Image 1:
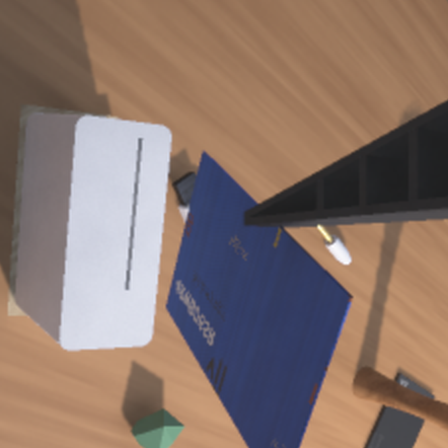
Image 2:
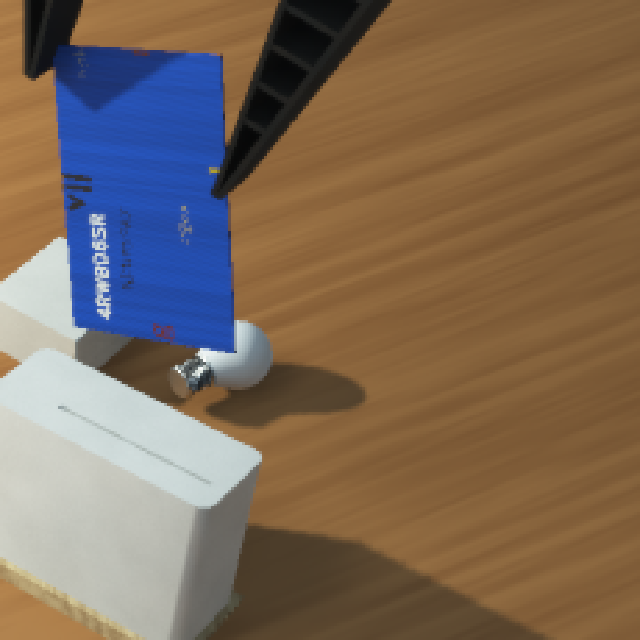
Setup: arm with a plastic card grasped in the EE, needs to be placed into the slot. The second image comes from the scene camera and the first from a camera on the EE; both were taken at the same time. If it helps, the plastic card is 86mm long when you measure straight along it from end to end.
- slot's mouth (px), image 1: (133, 215)
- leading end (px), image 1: (184, 232)
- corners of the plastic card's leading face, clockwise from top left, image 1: (201, 154), (203, 155), (168, 303), (166, 303)
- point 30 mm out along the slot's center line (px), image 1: (171, 227)
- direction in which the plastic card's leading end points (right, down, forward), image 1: [-0.40, -0.47, 0.79]
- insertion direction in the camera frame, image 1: [-0.54, -0.19, 0.82]
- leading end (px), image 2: (152, 339)
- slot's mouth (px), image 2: (134, 444)
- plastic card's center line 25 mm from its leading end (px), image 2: (147, 258)
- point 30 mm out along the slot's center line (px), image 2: (148, 365)
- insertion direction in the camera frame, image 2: [-0.07, 0.81, 0.58]
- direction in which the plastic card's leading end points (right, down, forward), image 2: [0.11, 0.93, 0.35]
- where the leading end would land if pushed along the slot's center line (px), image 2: (133, 444)
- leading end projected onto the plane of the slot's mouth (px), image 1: (133, 215)

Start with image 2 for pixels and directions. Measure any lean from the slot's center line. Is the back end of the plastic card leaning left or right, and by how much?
Left, 12.7°

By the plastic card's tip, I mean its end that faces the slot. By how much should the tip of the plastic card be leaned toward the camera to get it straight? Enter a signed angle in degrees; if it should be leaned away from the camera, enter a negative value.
-12.7°

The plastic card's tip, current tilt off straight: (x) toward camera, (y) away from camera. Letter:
x

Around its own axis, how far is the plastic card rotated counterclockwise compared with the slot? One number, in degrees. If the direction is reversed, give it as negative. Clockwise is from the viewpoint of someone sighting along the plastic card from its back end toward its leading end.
0.3

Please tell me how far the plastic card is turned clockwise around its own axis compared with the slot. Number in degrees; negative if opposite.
-0.3

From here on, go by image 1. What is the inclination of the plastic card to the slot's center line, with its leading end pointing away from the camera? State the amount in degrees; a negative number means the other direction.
1.2

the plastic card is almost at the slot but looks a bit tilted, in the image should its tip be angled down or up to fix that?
its tip should be angled down.

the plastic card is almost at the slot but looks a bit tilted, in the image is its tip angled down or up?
its tip is angled up.
